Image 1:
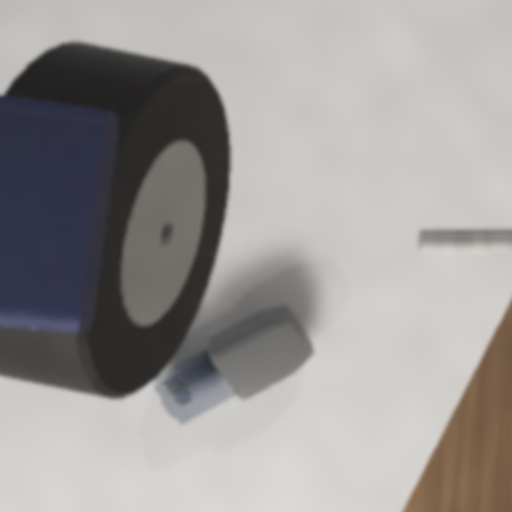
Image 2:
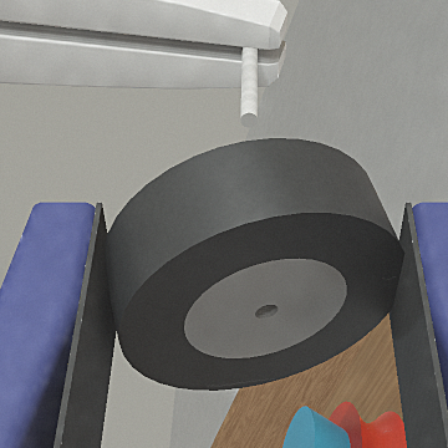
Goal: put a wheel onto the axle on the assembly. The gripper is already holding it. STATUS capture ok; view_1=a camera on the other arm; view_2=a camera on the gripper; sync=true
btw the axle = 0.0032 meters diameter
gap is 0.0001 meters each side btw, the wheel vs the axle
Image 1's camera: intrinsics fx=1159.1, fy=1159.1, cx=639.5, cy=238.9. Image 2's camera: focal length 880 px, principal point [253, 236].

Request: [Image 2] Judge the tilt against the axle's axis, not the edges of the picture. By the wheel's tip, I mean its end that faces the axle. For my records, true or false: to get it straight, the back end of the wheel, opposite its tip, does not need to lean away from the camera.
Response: True

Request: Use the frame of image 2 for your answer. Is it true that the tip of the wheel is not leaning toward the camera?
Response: No

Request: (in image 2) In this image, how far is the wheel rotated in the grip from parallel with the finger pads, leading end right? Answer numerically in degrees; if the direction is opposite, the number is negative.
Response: -15

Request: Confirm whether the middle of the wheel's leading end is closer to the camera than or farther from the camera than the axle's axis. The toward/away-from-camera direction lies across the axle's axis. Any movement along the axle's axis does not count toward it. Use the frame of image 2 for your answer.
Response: farther

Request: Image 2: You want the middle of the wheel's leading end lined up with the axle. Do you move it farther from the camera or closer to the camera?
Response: closer

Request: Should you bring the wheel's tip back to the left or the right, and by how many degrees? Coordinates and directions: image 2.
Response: The right, 15°
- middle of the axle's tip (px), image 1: [419, 240]
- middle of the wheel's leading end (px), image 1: [167, 233]
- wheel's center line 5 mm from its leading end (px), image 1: [128, 225]
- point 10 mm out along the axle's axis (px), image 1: [344, 241]
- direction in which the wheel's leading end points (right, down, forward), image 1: [0.98, 0.20, 0.02]
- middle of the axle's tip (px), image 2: [249, 120]
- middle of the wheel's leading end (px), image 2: [241, 235]
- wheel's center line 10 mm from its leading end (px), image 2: [258, 287]
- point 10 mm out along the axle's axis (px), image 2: [248, 150]
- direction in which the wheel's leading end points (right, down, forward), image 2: [-0.26, -0.76, 0.59]
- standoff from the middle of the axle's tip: 32 mm
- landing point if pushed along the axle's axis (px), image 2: [243, 125]
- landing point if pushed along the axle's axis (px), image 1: [420, 232]
